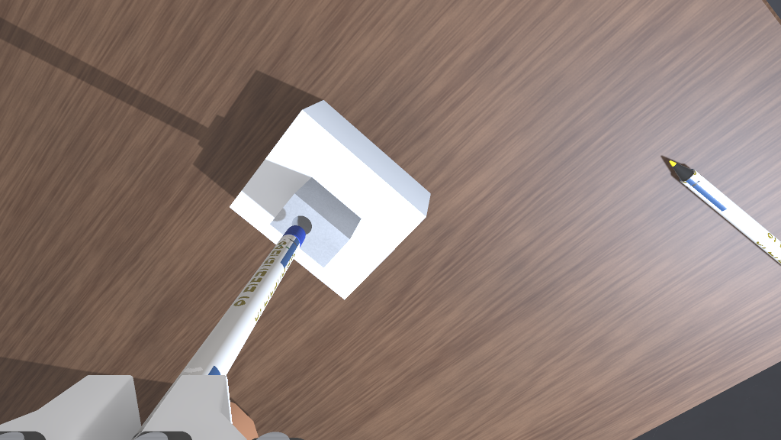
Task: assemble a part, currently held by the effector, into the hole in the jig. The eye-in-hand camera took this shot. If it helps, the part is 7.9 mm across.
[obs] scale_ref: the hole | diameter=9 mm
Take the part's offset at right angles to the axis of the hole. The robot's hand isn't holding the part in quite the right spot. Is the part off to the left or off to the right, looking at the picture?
It's off to the right.

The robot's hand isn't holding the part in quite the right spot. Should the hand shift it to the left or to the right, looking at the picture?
It should shift it to the left.

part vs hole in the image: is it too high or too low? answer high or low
high

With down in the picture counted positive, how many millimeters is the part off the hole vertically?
-1 mm

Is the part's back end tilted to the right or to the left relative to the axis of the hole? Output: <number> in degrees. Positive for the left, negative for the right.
-8.0

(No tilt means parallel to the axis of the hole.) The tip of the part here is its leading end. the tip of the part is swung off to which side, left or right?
left

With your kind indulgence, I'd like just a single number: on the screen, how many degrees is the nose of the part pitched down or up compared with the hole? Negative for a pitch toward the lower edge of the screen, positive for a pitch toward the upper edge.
-6.0°

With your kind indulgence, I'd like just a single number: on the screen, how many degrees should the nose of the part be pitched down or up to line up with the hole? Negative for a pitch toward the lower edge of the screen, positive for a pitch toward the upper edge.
+6.0°
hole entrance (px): (301, 225)
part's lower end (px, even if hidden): (296, 234)
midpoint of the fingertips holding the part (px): (164, 429)
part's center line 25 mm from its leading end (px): (282, 254)
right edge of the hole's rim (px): (311, 225)
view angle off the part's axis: 20.6°
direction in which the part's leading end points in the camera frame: [0.00, -0.27, 0.96]
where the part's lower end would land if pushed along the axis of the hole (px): (304, 223)
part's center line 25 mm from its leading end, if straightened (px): (273, 261)
